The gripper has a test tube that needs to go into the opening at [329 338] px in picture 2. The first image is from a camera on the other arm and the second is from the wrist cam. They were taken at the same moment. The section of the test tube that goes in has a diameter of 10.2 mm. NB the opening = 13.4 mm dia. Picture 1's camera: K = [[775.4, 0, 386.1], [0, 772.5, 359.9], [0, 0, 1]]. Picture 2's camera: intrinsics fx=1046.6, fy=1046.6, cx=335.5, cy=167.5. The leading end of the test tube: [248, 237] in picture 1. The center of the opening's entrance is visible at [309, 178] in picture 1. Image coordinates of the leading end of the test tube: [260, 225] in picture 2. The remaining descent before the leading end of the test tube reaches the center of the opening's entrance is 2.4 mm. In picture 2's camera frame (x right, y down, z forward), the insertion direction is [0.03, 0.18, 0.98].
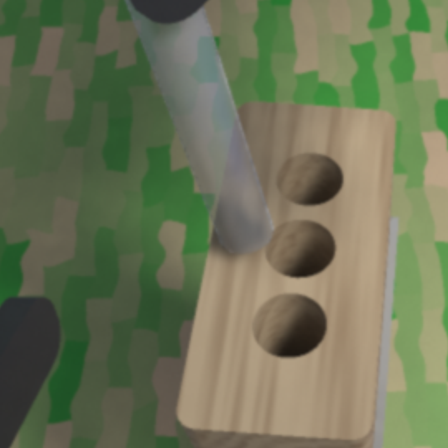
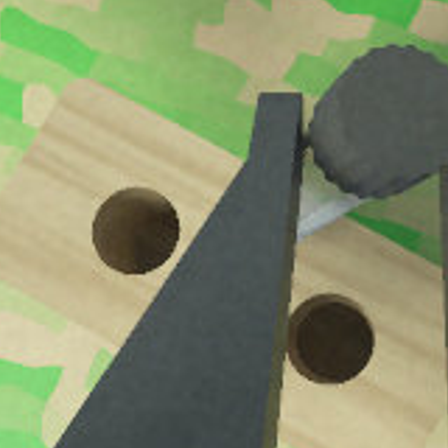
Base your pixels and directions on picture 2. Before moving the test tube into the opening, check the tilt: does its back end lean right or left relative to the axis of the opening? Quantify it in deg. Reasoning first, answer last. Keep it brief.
Tip at [260, 225]
50 mm back along its center line: [357, 147]
If it were straight, that would be at [212, 165]
The difference has a component of 143.9 px right
At about 9.76 px/mm, that's 143.9 / 9.76 = 14.7 mm
Its back end leans asin(14.7 / 50) = 17° that way, so its tip points left
Answer: right, 17 degrees
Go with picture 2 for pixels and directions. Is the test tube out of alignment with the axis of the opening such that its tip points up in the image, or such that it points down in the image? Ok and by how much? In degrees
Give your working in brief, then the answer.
Tip at [260, 225]
50 mm back along its center line: [357, 147]
If it were straight, that would be at [212, 165]
The difference has a component of 21.8 px up in the image
At about 9.6 px/mm, that's 21.8 / 9.6 = 2.3 mm
Its back end leans asin(2.3 / 50) = 3° that way, so its tip points down in the image
Answer: down, 3 degrees
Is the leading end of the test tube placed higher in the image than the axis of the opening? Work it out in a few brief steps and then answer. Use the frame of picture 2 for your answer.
Tip at [260, 225], opening at [329, 338]
Gap along the axis ≈ 2.4 mm
Pushed straight in, it lands at [262, 227]
Its miss has a component of 111.3 px up in the image
Scale that way ≈ 6.74 px/mm
Offset = 111.3 / 6.74 = 16.5 mm
Answer: yes
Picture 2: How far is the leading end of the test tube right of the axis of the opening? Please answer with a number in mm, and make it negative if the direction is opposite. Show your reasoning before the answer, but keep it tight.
Tip at [260, 225], opening at [329, 338]
Gap along the axis ≈ 2.4 mm
Pushed straight in, it lands at [262, 227]
Its miss has a component of 67.9 px left
Scale that way ≈ 6.7 px/mm
Offset = 67.9 / 6.7 = 10.1 mm
Answer: -10.1
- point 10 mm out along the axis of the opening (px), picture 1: [306, 144]
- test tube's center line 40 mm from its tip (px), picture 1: [174, 31]
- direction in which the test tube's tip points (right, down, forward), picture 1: [0.14, 0.65, 0.75]
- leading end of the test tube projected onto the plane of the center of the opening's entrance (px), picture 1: [249, 245]
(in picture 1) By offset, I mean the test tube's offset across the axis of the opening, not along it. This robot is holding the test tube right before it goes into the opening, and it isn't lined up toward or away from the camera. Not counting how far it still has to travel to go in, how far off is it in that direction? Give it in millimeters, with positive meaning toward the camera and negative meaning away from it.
+14.1 mm
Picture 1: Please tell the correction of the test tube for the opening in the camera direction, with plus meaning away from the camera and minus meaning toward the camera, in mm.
+14.1 mm
